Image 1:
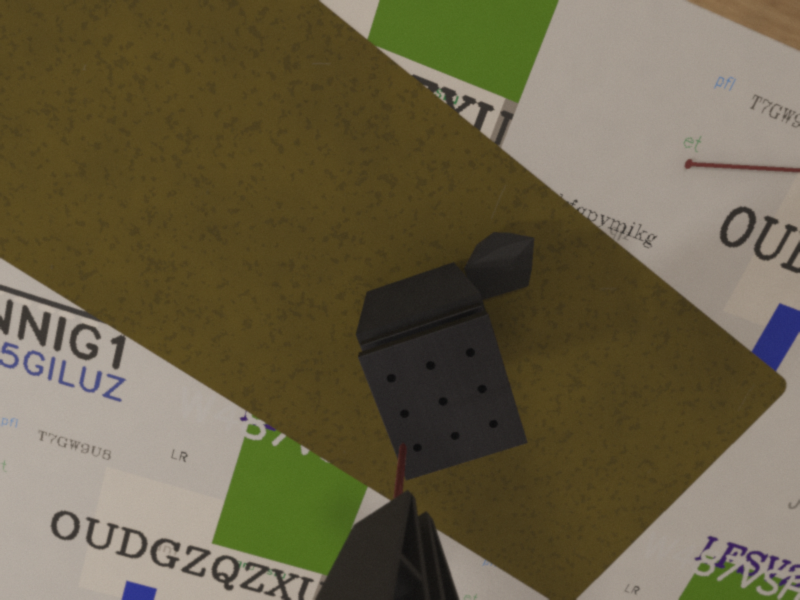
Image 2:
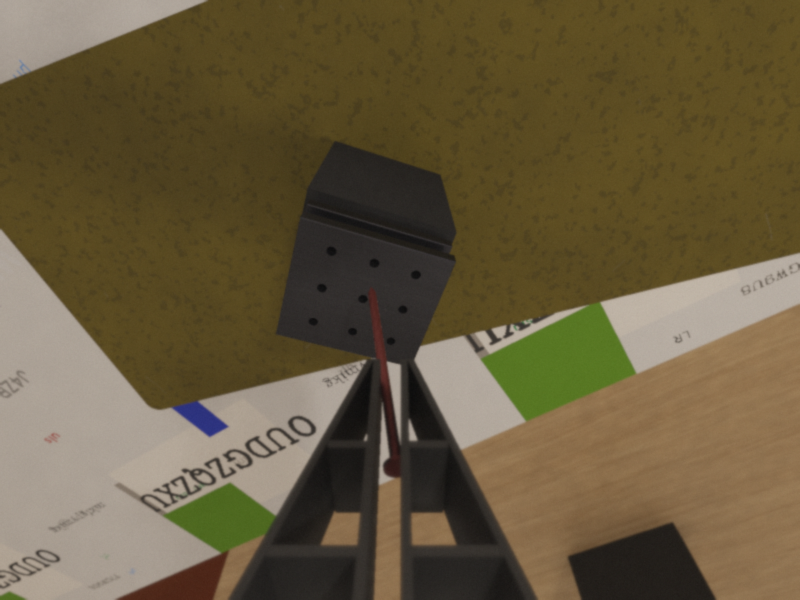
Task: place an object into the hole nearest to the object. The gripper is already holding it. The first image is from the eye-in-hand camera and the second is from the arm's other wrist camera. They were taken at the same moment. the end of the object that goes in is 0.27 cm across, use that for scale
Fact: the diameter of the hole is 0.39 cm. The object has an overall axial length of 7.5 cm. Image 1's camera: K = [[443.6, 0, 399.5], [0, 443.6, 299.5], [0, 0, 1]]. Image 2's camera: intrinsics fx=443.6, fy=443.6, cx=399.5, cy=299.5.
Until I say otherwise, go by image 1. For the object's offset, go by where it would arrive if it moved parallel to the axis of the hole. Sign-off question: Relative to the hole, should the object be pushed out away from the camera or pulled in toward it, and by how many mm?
In toward the camera, 1 mm
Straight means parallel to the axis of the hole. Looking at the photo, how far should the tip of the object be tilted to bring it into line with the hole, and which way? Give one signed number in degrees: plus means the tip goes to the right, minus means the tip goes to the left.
-4°
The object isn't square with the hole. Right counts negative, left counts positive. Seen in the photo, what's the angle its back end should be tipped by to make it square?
-4°
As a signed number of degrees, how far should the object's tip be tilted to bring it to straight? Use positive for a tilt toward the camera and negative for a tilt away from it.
+6°
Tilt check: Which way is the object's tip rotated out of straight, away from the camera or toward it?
The tip is rotated 6° away from the camera.
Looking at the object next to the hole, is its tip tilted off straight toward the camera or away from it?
Its tip is tilted off away from the camera.
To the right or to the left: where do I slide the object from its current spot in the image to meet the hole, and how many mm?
To the right, 1 mm
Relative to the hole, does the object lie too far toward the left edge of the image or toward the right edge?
It lies too far toward the left edge.
